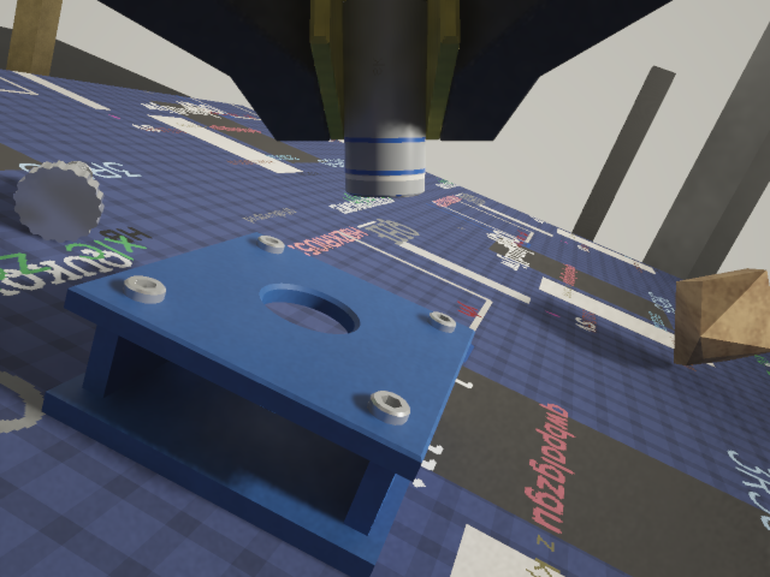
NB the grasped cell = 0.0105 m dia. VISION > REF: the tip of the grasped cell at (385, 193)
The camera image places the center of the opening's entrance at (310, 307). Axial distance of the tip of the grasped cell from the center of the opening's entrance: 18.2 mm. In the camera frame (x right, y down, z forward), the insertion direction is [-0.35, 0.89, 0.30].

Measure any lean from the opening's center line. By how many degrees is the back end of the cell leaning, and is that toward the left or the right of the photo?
21°, toward the left.
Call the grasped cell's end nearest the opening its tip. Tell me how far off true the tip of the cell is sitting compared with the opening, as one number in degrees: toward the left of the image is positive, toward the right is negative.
-21°
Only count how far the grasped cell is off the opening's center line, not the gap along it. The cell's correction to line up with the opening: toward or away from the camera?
Toward
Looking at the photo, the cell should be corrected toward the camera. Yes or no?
Yes
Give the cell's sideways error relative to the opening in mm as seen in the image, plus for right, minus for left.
+4 mm
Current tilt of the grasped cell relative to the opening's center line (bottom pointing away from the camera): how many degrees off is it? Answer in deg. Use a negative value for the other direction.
-3
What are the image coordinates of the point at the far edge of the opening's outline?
(317, 292)
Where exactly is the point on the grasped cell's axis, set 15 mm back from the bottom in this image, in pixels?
(385, 73)
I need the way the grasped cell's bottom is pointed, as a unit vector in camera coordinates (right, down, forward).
[0.00, 0.96, 0.27]
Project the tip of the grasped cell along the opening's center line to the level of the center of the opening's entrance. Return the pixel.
(340, 313)
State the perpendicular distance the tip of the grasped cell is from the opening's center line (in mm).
4
